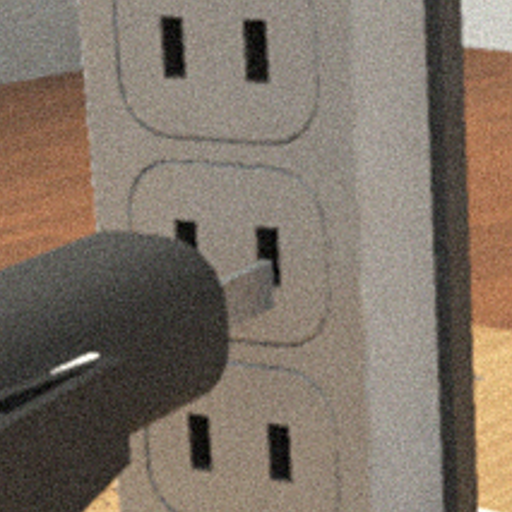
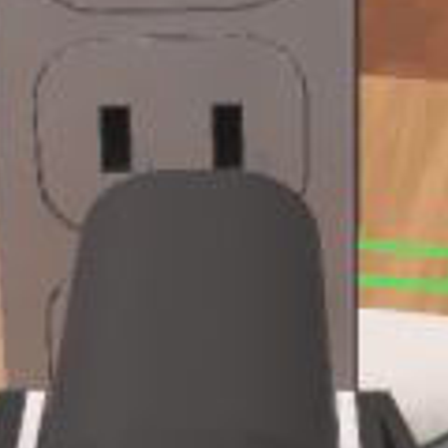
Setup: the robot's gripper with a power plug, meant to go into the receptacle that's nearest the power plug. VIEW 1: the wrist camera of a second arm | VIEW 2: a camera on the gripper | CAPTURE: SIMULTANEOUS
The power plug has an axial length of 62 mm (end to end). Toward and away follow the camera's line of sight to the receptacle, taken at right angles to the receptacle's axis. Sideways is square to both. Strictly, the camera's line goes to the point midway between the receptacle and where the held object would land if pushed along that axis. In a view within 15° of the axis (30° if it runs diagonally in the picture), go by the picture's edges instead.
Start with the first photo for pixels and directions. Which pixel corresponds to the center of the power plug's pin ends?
[227, 278]
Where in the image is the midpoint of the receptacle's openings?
[227, 253]
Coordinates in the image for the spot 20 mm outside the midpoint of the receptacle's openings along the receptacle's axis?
[143, 291]
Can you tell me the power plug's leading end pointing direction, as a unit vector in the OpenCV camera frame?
[0.42, -0.24, 0.88]
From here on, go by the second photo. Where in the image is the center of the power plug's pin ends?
[204, 175]
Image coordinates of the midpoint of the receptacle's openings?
[171, 138]
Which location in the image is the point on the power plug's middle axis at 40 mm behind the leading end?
[194, 393]
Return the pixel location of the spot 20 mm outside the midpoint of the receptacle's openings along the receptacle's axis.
[166, 227]
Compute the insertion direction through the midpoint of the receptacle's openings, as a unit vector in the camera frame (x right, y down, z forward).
[-0.01, -0.30, 0.95]
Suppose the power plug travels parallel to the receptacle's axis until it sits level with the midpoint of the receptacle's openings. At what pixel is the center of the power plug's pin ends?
[205, 149]
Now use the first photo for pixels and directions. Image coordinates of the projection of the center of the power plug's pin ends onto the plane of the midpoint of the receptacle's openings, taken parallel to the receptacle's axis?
[252, 266]
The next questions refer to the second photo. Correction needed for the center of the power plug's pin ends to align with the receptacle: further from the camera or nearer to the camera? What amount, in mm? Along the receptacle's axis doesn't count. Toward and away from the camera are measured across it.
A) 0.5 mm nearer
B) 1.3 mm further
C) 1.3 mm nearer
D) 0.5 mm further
C
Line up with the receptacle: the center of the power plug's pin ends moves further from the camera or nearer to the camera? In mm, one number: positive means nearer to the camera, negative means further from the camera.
1.3
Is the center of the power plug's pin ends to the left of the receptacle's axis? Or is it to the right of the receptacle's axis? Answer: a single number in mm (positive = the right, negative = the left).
3.8
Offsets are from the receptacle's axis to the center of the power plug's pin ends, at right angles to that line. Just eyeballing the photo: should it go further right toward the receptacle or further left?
It should go further left.
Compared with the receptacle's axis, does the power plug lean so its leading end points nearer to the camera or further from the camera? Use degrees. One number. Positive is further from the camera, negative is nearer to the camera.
0
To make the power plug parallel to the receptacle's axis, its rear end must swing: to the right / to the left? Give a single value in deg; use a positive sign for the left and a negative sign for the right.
-1
